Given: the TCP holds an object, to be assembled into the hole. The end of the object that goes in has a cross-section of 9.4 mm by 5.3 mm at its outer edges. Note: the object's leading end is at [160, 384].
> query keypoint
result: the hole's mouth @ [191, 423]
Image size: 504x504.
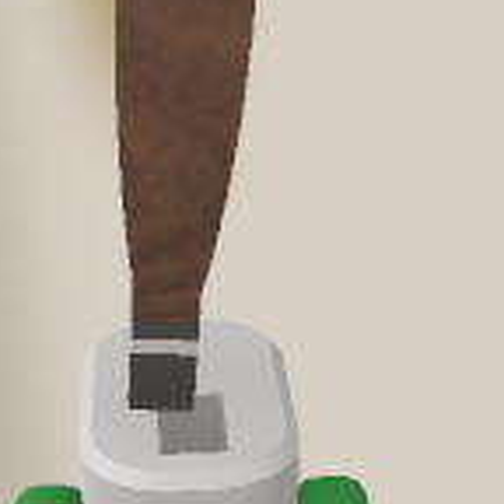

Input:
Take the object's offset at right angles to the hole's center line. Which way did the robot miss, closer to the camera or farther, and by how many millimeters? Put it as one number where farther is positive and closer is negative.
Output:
+4.3 mm

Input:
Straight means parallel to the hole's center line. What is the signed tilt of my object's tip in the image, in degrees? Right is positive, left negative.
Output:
-5°

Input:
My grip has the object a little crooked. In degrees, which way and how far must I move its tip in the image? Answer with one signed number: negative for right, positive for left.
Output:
-5°

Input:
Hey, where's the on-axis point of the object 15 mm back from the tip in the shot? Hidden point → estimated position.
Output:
[168, 212]

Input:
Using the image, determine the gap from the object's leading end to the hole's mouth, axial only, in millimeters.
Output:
1.3

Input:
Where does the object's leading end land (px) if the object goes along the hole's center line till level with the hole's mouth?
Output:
[160, 398]
